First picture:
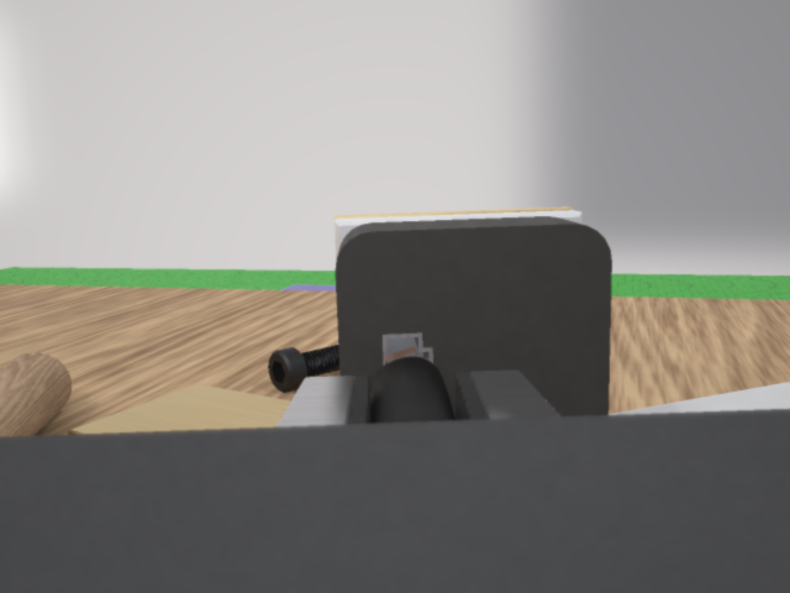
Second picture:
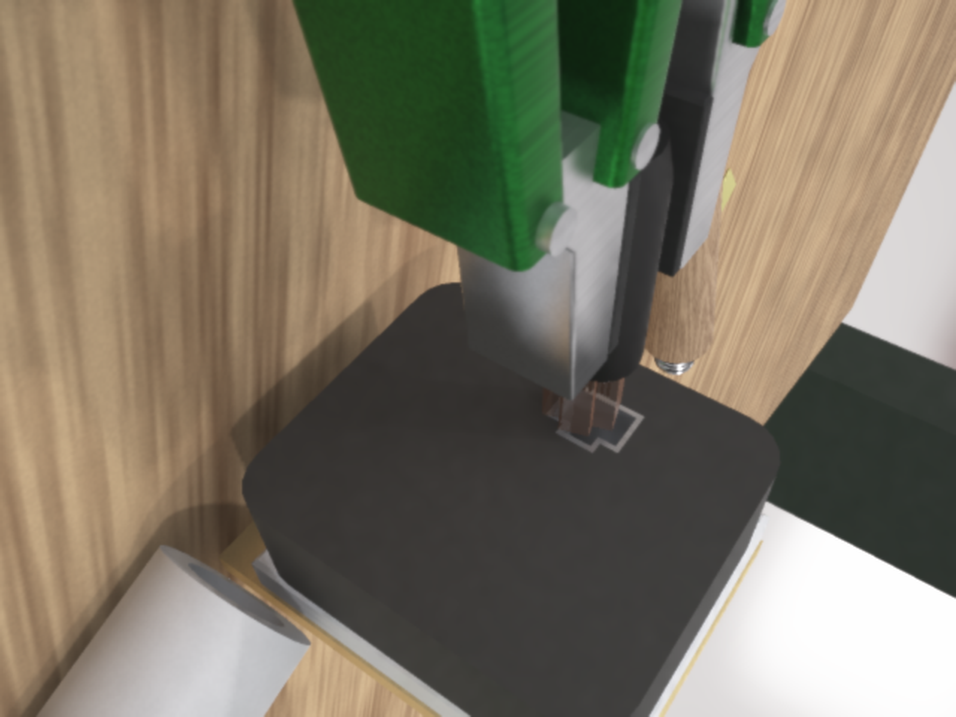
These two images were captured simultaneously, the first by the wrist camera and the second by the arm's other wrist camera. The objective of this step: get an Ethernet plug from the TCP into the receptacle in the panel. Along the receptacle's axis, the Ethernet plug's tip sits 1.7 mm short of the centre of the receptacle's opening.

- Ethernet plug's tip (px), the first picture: (408, 375)
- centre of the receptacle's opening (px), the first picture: (403, 364)
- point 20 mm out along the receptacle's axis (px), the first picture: (409, 392)
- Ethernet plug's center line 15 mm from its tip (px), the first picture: (410, 397)
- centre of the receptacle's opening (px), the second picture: (594, 415)
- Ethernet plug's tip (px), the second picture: (581, 408)
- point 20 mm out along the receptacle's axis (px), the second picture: (602, 334)
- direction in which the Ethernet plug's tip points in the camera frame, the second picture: [0.03, 0.66, 0.75]
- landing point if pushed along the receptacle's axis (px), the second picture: (581, 414)
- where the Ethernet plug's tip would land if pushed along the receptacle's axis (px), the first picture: (408, 373)
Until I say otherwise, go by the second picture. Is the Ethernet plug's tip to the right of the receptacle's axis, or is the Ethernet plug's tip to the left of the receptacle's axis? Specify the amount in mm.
2.3 mm left
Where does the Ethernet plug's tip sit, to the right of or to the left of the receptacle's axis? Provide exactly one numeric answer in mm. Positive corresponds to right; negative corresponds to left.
-2.3
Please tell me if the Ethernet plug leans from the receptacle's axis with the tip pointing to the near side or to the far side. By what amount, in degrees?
2° to the near side
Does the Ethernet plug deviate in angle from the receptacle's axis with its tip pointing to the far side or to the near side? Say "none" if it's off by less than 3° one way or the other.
none
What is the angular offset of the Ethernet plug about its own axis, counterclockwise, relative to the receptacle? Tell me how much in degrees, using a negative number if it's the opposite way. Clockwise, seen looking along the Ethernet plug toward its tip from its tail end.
17
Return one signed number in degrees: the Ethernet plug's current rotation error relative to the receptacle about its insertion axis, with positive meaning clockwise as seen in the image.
-17
